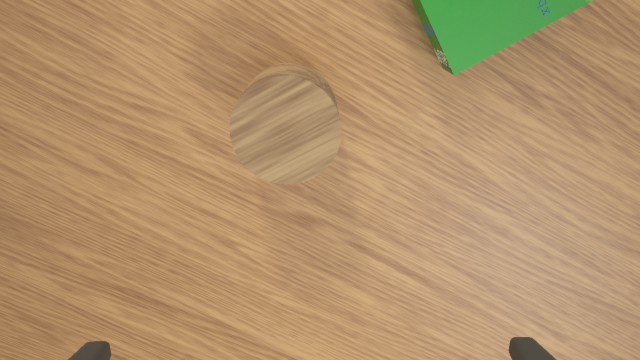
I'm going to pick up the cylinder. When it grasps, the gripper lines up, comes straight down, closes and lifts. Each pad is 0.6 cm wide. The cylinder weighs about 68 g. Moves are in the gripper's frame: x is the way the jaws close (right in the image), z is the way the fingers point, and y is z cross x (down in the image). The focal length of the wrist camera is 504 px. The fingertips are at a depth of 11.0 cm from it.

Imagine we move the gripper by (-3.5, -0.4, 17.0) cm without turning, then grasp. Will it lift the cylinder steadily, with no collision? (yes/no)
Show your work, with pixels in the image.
Open fingertips: (162, 128) and (327, 128)
Their height above the table: 3.1 cm
Way in: a finger hits the cylinder at (336, 133).
Answer: no

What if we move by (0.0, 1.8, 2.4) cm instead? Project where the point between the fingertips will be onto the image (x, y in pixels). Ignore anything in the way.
(310, 342)

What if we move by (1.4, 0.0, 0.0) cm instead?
(376, 346)

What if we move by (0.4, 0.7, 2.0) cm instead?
(325, 319)

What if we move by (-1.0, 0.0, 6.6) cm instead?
(282, 218)
